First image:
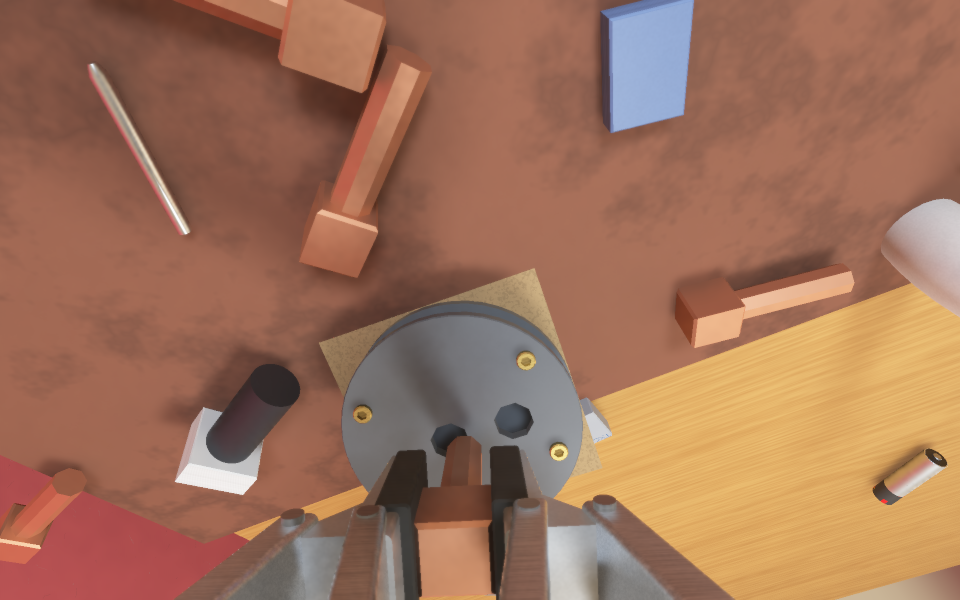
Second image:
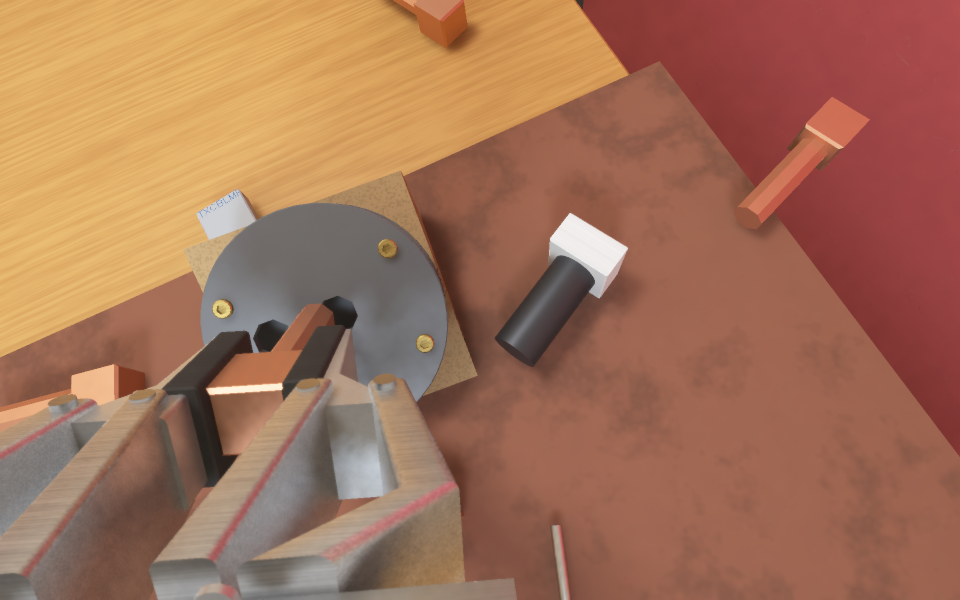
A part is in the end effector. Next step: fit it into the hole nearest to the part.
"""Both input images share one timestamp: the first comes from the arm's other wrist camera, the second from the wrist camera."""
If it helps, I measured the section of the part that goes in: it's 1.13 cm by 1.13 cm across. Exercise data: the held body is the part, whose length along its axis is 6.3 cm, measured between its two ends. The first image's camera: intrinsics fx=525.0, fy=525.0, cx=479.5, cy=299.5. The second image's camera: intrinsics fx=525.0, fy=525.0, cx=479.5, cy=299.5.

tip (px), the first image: (464, 452)
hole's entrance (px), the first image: (450, 441)
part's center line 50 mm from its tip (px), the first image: (457, 530)
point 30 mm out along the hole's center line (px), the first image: (442, 493)
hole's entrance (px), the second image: (337, 315)
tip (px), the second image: (316, 319)
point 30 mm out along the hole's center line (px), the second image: (319, 335)
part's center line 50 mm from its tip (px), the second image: (269, 394)
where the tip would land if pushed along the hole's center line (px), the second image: (321, 315)
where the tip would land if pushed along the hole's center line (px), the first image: (465, 441)

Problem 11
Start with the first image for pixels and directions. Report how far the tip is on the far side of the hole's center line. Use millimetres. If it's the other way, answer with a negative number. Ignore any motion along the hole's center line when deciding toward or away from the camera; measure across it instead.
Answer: -0.7

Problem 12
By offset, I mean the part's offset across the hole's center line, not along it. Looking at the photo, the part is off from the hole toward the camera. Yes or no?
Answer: Yes

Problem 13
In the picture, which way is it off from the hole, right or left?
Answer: right

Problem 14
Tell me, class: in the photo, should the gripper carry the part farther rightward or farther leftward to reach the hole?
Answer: It should carry it farther leftward.

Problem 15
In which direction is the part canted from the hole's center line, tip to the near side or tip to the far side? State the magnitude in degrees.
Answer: far side, 9.3 degrees

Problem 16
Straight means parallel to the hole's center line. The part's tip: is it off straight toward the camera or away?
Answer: Away, by 9.3°.

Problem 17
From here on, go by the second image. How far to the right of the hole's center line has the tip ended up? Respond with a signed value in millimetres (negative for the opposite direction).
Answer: -5.5

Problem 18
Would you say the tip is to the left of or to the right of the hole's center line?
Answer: left

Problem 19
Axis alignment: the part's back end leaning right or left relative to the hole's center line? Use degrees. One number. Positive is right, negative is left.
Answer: -1.0
